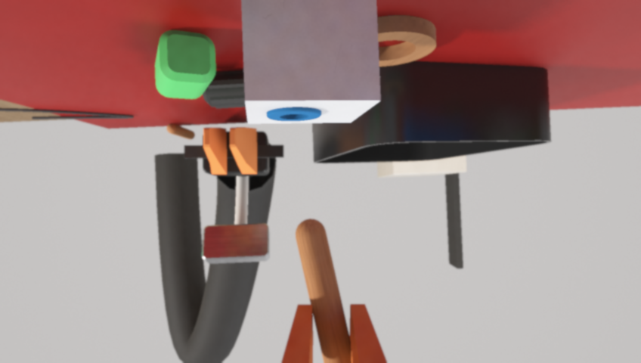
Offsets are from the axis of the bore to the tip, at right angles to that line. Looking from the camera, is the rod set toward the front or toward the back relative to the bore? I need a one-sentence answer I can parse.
It is set toward the front.
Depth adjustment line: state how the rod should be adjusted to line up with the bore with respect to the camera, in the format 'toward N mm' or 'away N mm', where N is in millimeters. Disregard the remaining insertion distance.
away 10.8 mm
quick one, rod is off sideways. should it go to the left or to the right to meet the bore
to the left
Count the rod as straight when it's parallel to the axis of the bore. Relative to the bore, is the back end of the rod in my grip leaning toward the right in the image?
Yes
